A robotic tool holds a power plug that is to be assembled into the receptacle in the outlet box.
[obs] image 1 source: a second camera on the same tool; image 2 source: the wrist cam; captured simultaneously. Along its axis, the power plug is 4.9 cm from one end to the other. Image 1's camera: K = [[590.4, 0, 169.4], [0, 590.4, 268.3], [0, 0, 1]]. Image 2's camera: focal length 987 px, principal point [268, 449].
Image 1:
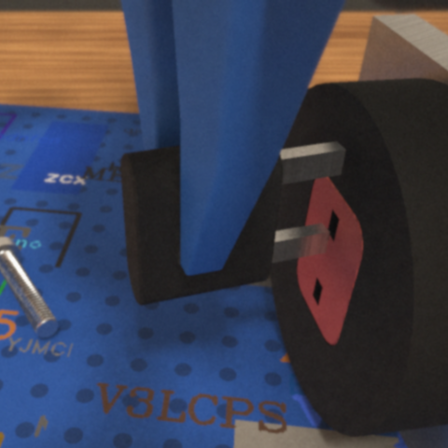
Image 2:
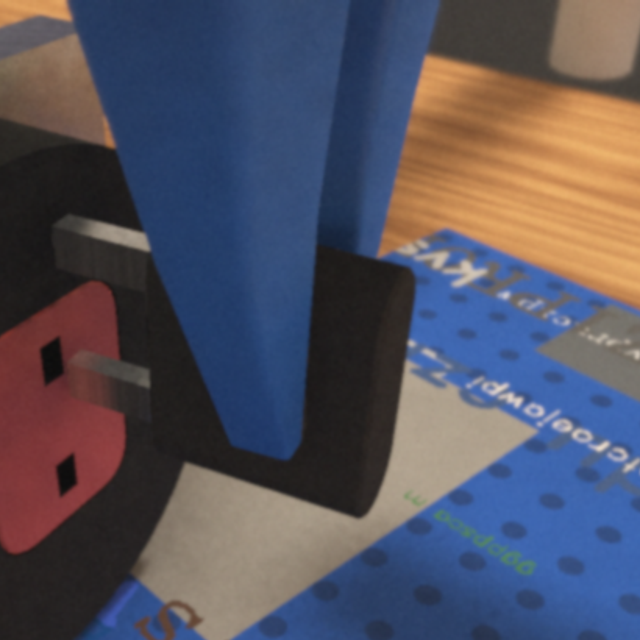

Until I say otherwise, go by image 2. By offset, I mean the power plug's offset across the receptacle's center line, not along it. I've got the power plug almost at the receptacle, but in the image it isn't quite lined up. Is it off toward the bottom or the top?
top
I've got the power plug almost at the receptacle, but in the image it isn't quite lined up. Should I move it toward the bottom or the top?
bottom
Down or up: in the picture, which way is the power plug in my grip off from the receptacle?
up
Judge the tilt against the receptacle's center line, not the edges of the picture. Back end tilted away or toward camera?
away
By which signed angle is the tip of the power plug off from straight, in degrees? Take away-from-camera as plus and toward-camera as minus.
-5.8°
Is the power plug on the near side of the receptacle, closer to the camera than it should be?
Yes
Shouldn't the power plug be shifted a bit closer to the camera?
No
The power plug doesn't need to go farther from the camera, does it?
Yes, it does.
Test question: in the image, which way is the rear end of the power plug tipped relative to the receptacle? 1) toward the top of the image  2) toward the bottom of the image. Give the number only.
1
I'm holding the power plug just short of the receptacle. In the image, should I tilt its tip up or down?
Up
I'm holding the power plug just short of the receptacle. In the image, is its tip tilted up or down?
Down
